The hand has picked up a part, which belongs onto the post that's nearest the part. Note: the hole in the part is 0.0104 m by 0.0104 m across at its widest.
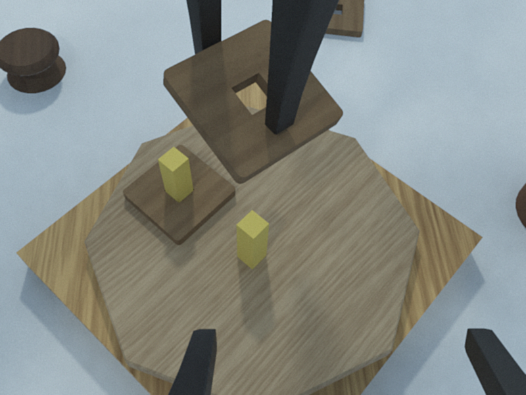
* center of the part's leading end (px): (252, 102)
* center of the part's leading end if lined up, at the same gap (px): (256, 112)
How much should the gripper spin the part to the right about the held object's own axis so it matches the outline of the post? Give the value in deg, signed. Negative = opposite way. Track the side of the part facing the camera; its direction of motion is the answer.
10
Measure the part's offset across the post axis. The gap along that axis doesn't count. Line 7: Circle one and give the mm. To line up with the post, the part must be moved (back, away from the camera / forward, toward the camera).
Forward, toward the camera, 4 mm
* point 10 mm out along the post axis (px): (253, 212)
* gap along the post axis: 72 mm
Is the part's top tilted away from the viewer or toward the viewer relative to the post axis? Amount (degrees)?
toward, 10°
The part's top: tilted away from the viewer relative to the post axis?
no
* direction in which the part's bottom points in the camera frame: [-0.20, 0.34, 0.92]
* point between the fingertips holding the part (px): (242, 90)
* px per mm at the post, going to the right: 2.4
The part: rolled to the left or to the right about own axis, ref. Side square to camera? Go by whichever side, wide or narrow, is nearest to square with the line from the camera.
left
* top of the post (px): (252, 224)
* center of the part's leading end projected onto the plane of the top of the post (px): (249, 216)
